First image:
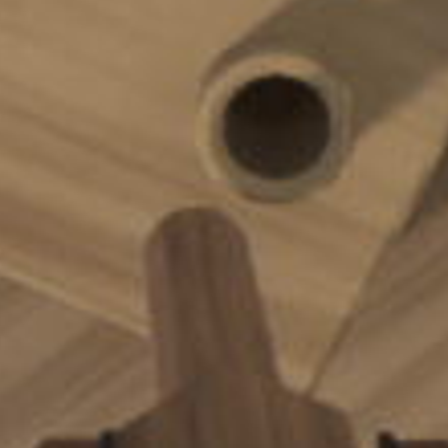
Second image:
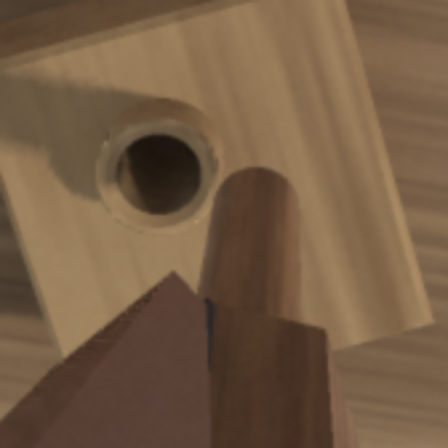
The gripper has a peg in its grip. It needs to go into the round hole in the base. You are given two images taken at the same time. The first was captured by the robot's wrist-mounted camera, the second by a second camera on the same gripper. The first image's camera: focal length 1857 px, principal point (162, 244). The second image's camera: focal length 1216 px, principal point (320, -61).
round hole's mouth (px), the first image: (276, 130)
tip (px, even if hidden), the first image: (195, 253)
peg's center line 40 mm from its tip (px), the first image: (223, 427)
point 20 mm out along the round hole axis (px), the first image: (288, 189)
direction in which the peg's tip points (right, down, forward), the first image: [-0.04, -0.34, 0.94]
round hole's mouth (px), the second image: (158, 178)
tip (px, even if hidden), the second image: (256, 205)
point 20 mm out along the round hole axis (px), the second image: (142, 240)
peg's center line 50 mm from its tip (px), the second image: (240, 411)
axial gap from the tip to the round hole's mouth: 9.7 mm
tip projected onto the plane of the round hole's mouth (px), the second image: (256, 176)
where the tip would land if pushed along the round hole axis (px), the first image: (194, 222)
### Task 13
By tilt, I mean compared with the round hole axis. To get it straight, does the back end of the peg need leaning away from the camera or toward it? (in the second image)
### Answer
Away from the camera
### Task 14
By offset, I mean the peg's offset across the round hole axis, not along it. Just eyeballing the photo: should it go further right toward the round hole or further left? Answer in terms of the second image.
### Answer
It should go further left.
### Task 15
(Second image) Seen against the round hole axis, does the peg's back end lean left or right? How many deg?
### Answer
left, 1 deg
